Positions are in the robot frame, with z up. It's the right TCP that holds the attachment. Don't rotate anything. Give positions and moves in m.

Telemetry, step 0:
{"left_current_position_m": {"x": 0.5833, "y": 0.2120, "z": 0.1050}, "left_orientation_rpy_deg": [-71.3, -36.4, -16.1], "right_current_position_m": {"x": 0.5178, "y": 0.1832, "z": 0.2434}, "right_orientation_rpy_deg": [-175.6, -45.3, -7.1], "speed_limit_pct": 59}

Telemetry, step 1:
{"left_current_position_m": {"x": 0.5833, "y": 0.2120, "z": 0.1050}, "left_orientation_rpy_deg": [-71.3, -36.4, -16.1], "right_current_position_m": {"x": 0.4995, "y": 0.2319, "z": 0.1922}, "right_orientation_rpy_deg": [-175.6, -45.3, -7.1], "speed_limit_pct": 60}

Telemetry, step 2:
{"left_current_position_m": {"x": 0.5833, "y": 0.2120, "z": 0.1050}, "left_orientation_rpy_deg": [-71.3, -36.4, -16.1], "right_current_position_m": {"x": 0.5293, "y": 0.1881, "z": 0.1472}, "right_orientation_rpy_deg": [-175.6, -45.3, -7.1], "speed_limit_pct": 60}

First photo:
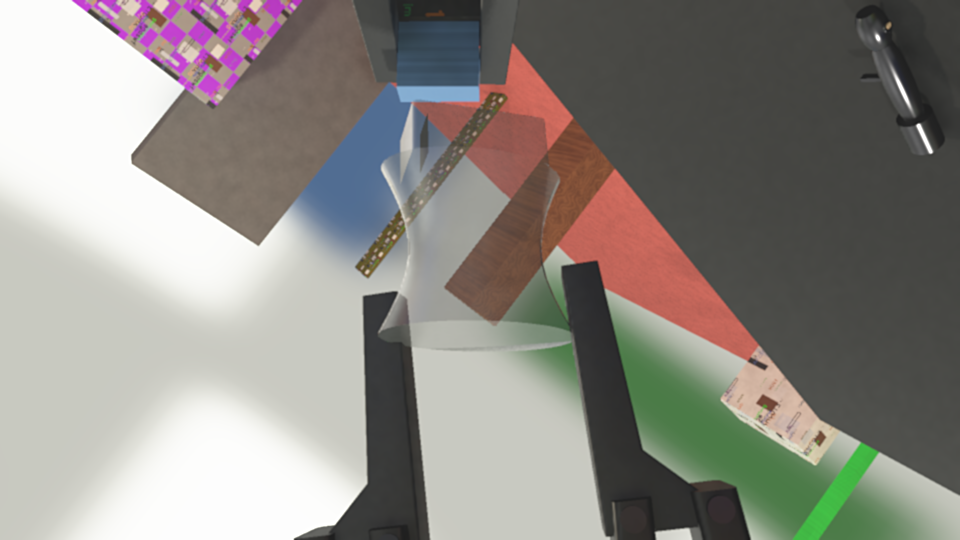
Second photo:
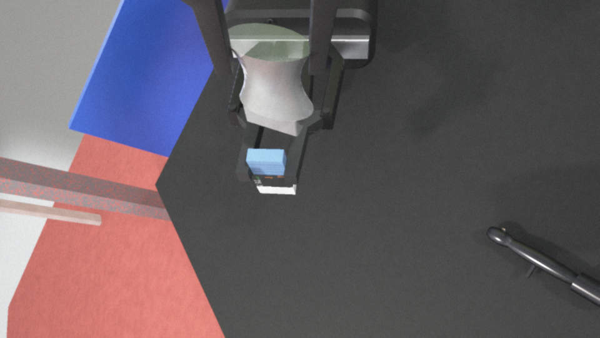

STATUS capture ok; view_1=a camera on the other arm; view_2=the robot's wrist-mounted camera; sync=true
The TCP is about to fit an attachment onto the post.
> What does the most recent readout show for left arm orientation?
[-71.3, -36.4, -16.1]

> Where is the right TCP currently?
{"x": 0.5293, "y": 0.1881, "z": 0.1472}

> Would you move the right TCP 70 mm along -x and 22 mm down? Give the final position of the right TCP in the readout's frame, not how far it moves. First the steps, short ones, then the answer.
Now at {"x": 0.5293, "y": 0.1881, "z": 0.1472}
Move by {"x": -0.0700, "y": 0.0000, "z": -0.0220}
x: 0.5293 - 0.0700 = 0.4593
y: 0.1881 + 0.0000 = 0.1881
z: 0.1472 - 0.0220 = 0.1252
Final answer: {"x": 0.4593, "y": 0.1881, "z": 0.1252}

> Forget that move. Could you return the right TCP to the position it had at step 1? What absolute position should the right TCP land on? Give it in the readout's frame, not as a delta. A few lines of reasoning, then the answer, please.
Now at {"x": 0.5293, "y": 0.1881, "z": 0.1472}
Move by {"x": -0.0298, "y": 0.0438, "z": 0.0450}
x: 0.5293 - 0.0298 = 0.4995
y: 0.1881 + 0.0438 = 0.2319
z: 0.1472 + 0.0450 = 0.1922
Final answer: {"x": 0.4995, "y": 0.2319, "z": 0.1922}
